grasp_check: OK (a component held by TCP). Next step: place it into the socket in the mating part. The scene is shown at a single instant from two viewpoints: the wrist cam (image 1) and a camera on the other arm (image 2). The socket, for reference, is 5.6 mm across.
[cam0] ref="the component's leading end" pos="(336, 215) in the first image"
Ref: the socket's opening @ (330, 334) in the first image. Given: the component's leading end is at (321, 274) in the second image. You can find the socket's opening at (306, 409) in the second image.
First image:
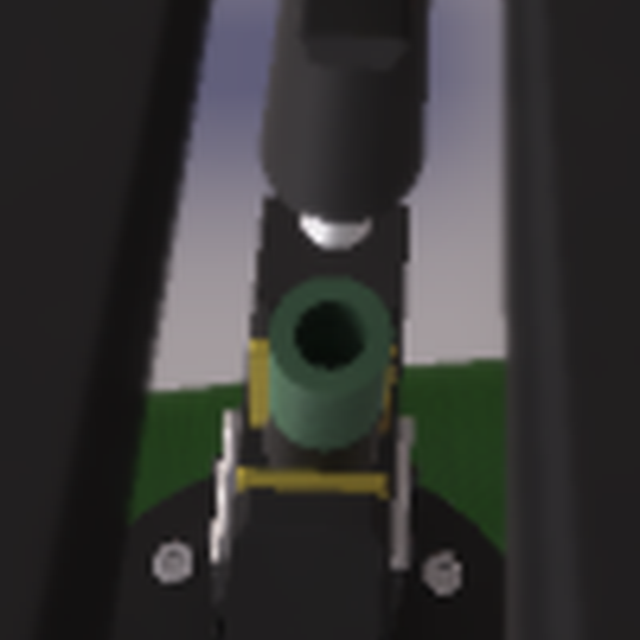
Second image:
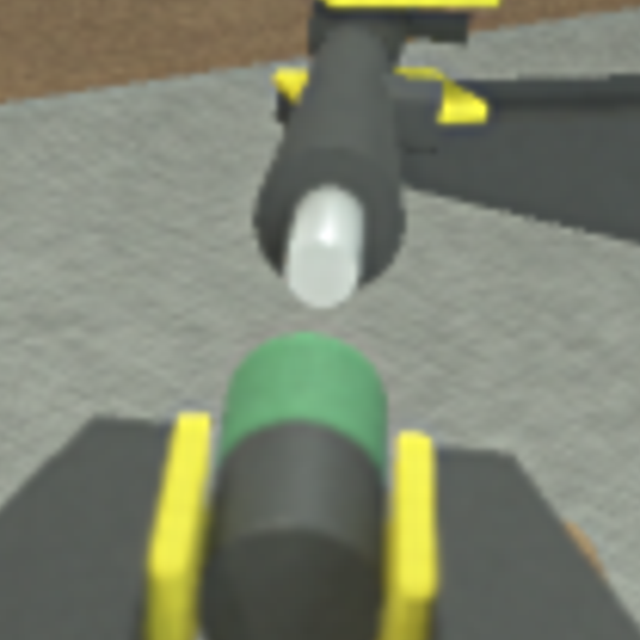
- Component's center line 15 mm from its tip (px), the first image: (345, 119)
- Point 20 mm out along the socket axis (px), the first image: (338, 223)
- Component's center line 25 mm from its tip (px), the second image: (338, 161)
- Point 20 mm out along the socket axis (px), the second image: (316, 285)
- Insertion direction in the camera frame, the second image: [0.01, 0.49, -0.87]
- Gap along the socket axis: 21.8 mm
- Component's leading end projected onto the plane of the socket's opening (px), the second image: (311, 406)
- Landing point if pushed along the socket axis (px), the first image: (328, 338)

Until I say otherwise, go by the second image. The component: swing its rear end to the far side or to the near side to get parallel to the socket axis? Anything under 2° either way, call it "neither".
neither

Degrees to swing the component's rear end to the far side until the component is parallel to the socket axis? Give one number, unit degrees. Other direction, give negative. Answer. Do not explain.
0

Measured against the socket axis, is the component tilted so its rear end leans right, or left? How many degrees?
1° right
